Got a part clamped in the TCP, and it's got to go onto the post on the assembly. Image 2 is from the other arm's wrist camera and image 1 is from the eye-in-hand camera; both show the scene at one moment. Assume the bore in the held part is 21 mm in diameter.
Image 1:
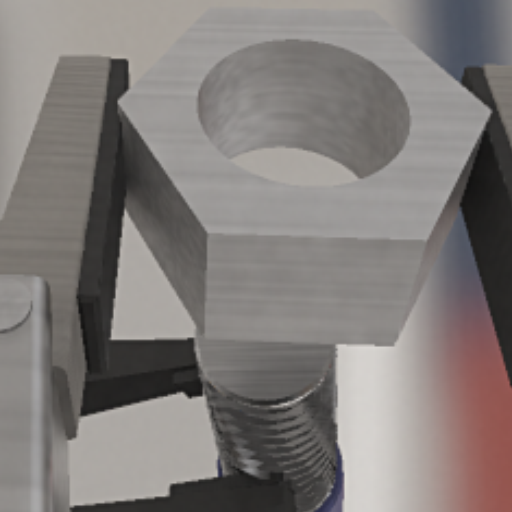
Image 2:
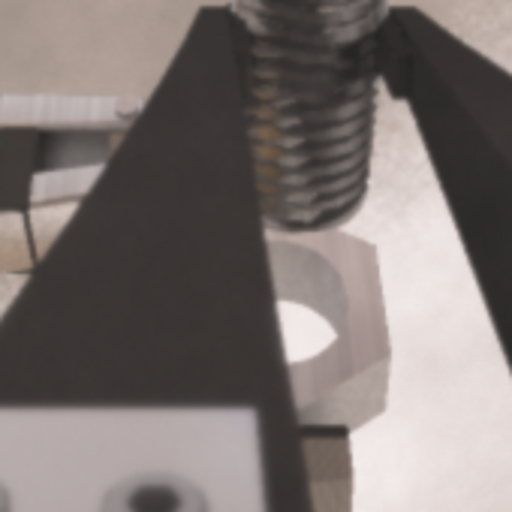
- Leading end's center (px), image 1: (287, 215)
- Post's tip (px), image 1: (263, 335)
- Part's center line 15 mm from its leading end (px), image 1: (300, 120)
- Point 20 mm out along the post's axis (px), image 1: (252, 252)
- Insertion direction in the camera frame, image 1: [0.15, 0.72, 0.67]
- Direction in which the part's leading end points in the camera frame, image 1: [0.02, 0.76, 0.65]
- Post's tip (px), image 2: (297, 185)
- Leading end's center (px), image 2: (279, 299)
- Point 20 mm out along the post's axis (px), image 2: (291, 283)
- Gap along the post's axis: 29 mm
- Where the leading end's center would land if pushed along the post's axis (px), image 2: (287, 161)
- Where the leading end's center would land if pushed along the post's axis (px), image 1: (297, 341)

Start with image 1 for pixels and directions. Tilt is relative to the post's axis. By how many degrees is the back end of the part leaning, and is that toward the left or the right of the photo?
7°, toward the right.

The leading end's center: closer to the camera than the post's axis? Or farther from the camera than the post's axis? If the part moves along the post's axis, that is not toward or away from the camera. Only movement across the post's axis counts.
Closer

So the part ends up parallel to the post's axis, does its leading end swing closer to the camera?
No

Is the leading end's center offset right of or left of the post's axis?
Right

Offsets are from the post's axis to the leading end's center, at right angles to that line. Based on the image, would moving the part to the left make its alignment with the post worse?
No
